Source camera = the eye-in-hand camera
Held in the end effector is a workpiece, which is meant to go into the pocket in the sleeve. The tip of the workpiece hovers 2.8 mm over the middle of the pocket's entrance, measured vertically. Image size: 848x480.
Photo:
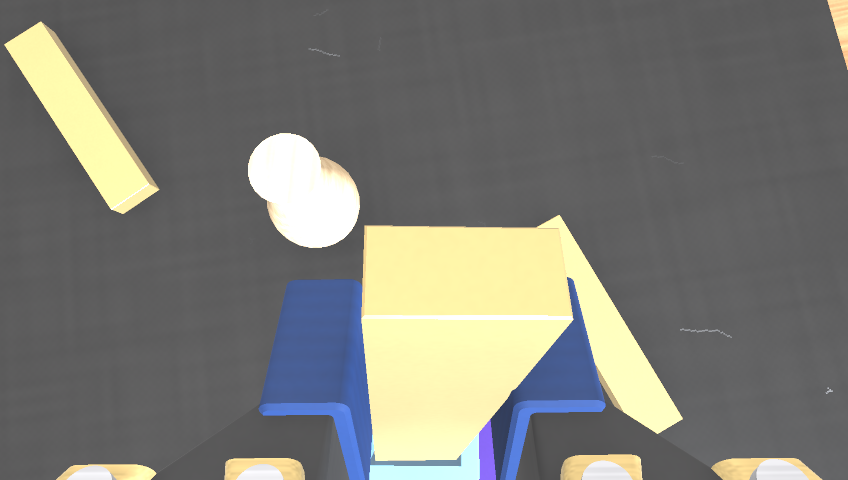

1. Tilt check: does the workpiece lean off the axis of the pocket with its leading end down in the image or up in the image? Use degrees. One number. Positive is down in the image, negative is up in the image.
19
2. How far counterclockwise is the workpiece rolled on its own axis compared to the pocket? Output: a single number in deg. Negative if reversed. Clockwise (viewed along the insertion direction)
1
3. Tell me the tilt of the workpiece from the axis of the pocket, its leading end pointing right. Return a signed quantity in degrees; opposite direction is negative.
-4
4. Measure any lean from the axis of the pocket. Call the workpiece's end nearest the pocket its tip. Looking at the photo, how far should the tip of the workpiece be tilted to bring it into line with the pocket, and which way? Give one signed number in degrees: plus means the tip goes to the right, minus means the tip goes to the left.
4°
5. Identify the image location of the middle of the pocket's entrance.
(414,436)
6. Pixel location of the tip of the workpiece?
(415,439)
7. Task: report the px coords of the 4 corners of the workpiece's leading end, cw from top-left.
(376,419), (454,418), (456,459), (375,461)
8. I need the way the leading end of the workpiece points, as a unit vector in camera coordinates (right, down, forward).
[-0.06, 0.48, 0.88]
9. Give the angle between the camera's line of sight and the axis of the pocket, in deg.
10°
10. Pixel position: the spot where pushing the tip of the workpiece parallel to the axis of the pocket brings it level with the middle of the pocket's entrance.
(416,436)
